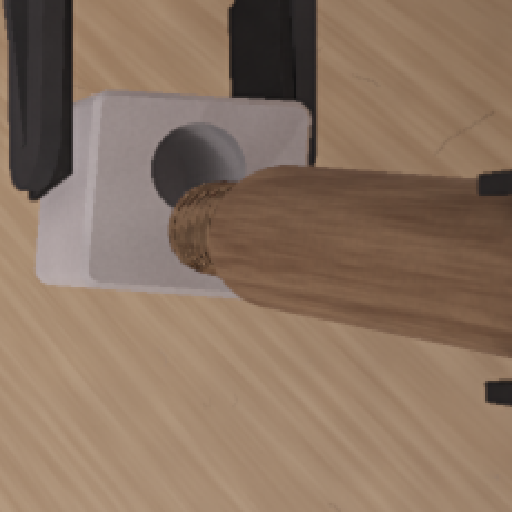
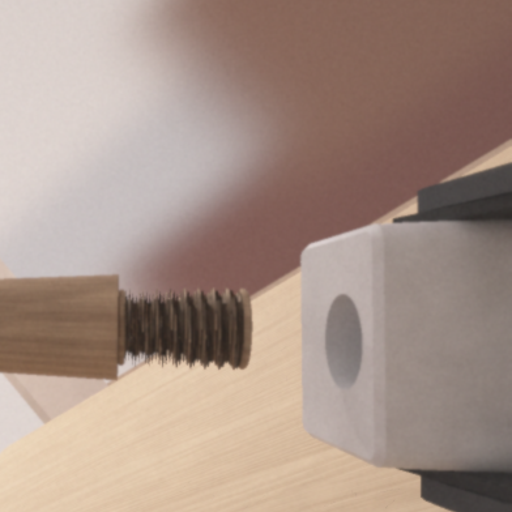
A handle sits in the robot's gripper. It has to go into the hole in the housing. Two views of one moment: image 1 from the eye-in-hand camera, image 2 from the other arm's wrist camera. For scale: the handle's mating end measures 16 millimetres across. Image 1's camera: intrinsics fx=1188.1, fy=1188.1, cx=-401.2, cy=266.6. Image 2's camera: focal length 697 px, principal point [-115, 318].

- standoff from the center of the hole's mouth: 1.25 cm
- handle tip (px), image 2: [246, 329]
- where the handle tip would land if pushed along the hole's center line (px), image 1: [181, 229]
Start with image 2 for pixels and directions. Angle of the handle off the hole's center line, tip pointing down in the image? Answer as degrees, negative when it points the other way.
1
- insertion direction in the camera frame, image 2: [0.97, -0.01, -0.25]
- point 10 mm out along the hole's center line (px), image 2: [277, 341]
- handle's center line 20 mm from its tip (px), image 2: [134, 327]
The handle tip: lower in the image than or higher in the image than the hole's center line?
higher
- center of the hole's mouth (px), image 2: [342, 341]
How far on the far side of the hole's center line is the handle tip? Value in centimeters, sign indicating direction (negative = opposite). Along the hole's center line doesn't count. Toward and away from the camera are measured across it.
1.08
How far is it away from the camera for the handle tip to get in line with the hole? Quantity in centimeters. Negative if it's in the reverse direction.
-1.08
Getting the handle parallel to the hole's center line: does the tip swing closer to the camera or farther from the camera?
farther
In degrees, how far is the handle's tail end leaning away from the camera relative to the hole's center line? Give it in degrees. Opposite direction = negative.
5
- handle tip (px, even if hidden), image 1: [214, 227]
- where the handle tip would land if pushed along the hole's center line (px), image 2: [319, 329]
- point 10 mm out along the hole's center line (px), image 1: [225, 164]
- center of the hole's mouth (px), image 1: [198, 169]
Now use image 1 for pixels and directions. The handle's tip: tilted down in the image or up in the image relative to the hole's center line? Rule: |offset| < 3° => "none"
up
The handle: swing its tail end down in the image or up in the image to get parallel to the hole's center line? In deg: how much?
5° up
